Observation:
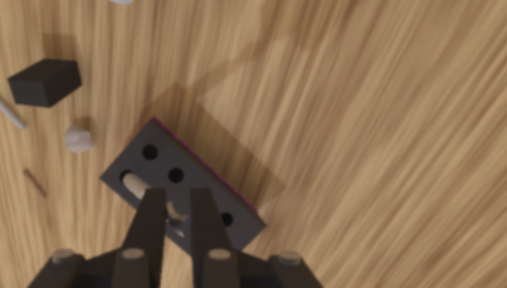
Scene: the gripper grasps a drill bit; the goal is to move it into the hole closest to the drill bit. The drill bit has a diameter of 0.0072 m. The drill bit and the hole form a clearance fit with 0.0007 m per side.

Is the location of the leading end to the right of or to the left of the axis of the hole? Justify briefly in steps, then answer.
Leading end at (130, 180), hole at (127, 177)
Gap along the axis ≈ 11.8 mm
Pushed straight in, it lands at (132, 176)
Its miss has a component of 5.2 px to the right
Scale that way ≈ 1.88 px/mm
Offset = 5.2 / 1.88 = 2.8 mm
Final answer: right

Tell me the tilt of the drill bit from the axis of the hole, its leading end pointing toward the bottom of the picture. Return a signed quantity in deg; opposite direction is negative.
-2

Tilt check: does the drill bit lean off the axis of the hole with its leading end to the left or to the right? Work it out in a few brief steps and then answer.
Leading end at (130, 180)
50 mm back along its center line: (162, 206)
If it were straight, that would be at (114, 204)
The difference has a component of 46.6 px to the right
At about 2.6 px/mm, that's 46.6 / 2.6 = 17.9 mm
Its back end leans asin(17.9 / 50) = 21° that way, so its leading end points to the left
Final answer: left
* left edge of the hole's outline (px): (119, 177)
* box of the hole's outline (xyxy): [119, 169, 135, 185]
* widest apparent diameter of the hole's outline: 16 px
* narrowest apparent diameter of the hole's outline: 16 px
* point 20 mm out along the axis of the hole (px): (122, 185)
